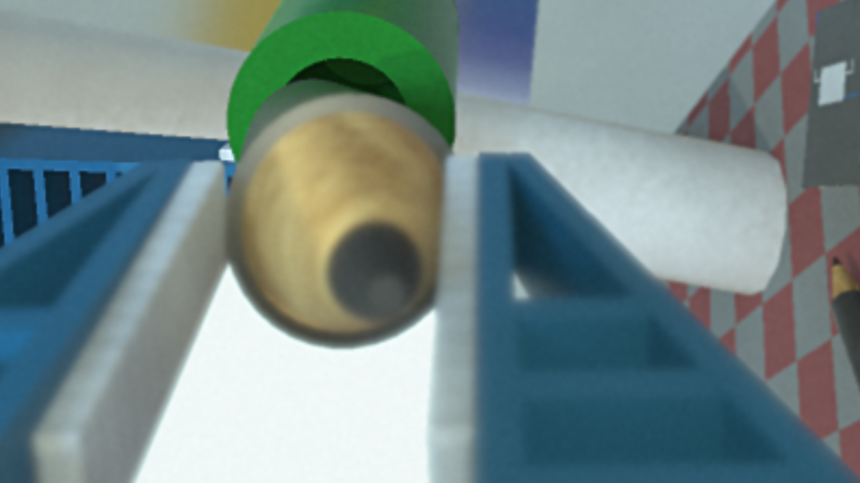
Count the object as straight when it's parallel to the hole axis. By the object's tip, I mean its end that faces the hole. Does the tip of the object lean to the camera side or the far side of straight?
It leans to the far side, by 20°.

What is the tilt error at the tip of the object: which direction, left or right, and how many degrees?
Left, 4°

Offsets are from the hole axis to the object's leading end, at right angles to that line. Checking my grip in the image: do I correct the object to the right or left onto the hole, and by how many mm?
Right, 3 mm

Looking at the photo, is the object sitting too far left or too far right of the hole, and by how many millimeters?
Too far left, 3 mm

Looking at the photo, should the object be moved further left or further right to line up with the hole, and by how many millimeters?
Further right, 3 mm
